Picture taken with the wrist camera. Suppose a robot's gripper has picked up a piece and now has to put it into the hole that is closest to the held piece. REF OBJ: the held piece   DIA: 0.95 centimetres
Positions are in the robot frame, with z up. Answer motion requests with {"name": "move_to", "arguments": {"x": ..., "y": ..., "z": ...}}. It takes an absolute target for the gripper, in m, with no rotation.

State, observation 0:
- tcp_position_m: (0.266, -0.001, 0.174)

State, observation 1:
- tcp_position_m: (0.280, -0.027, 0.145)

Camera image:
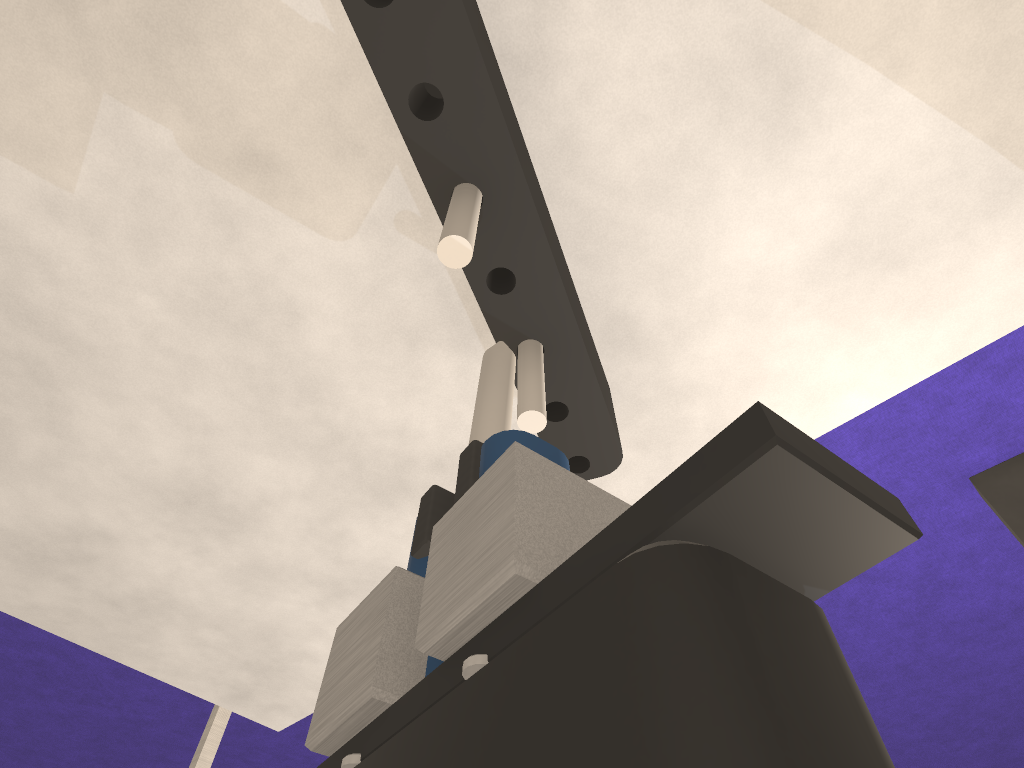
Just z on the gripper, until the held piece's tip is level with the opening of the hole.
{"name": "move_to", "arguments": {"x": 0.280, "y": -0.027, "z": 0.104}}

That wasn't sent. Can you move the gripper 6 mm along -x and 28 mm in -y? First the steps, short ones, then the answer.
Now at (0.280, -0.027, 0.145)
Move by (-0.006, -0.028, 0.000)
x: 0.280 - 0.006 = 0.274
y: -0.027 - 0.028 = -0.055
z: 0.145 + 0.000 = 0.145
Final answer: {"name": "move_to", "arguments": {"x": 0.274, "y": -0.055, "z": 0.145}}
